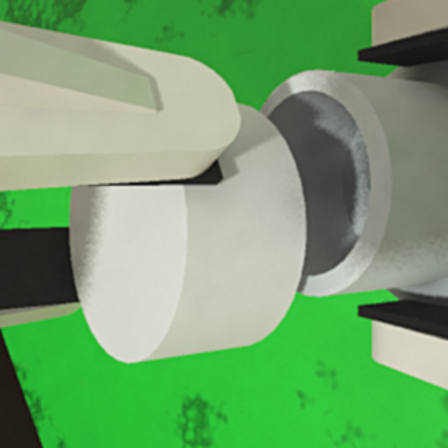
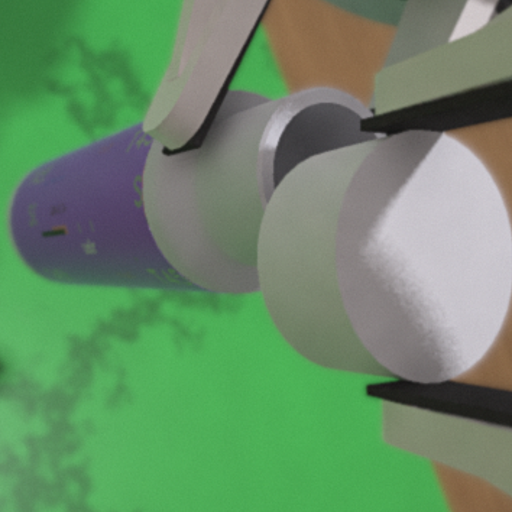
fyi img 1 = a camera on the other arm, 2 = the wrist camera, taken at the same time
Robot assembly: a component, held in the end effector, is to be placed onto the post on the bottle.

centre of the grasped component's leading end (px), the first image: (228, 223)
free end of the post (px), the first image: (302, 183)
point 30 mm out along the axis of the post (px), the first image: (2, 183)
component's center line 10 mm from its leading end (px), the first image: (148, 225)
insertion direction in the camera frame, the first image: [0.85, 0.00, 0.52]
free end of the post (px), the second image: (333, 176)
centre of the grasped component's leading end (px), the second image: (345, 260)
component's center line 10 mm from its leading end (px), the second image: (408, 256)
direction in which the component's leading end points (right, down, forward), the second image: [-0.49, 0.04, 0.87]
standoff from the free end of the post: 2.8 mm
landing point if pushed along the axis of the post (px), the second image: (330, 260)
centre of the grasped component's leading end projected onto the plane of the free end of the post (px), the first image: (248, 223)
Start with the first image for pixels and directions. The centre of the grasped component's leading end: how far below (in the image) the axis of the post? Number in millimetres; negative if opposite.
+4.1
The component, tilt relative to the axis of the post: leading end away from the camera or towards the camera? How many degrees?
1° away
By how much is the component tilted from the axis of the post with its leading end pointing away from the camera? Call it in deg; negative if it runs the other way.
+1
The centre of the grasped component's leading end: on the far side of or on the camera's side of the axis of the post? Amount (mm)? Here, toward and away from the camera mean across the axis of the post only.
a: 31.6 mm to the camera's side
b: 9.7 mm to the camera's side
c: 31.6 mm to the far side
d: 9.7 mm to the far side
d
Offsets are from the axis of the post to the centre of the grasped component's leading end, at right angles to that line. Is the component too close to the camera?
No.
